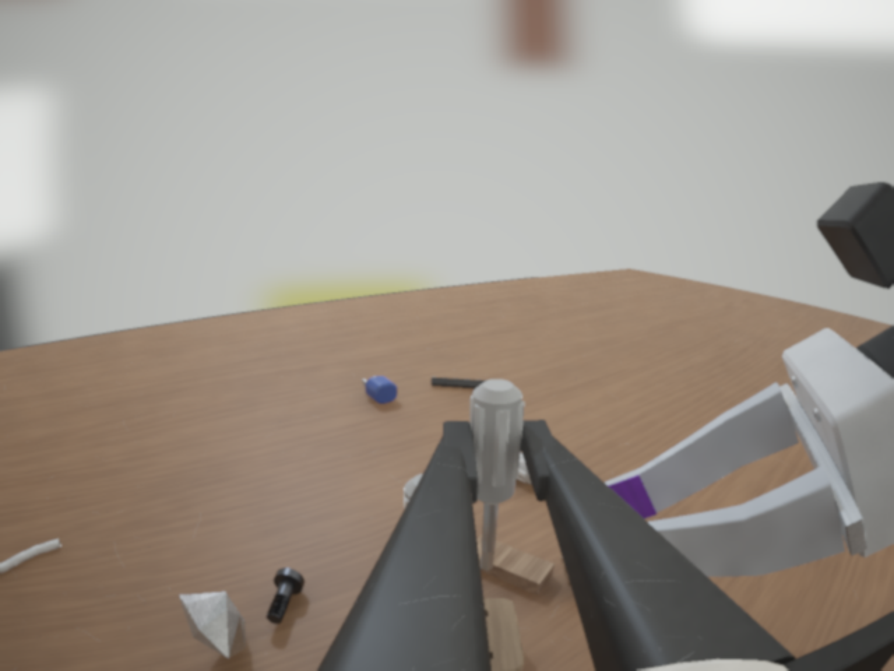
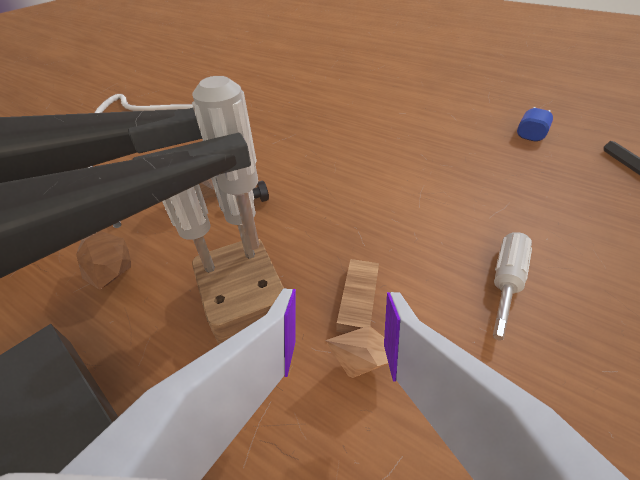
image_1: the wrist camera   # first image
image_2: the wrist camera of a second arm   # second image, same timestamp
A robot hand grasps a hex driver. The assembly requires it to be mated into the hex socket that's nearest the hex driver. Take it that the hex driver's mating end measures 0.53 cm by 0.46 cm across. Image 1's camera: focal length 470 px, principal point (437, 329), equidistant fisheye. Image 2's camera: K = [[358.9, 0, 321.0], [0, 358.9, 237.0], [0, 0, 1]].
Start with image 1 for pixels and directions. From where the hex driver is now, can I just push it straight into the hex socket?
Yes. It's lined up and straight, so push it straight in.
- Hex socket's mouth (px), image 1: (482, 613)
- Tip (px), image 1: (486, 566)
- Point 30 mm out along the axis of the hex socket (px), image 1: (486, 564)
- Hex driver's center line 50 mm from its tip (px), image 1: (494, 457)
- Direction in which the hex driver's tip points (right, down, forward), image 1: [0.00, 0.96, 0.27]
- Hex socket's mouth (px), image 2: (262, 283)
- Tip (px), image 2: (254, 246)
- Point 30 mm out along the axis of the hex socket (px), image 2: (253, 244)
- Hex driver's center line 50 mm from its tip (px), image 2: (231, 153)
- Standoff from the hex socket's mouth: 28.6 mm
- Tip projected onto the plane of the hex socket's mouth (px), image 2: (262, 283)
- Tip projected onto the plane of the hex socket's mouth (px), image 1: (482, 613)
